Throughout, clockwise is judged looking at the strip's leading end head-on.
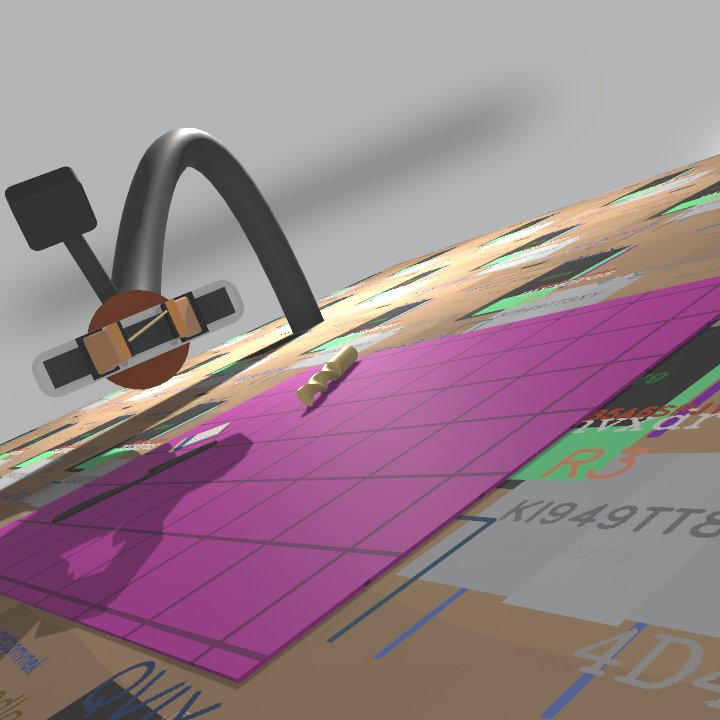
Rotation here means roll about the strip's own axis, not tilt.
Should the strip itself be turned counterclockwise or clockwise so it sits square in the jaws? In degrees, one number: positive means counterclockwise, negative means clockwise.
-15.4
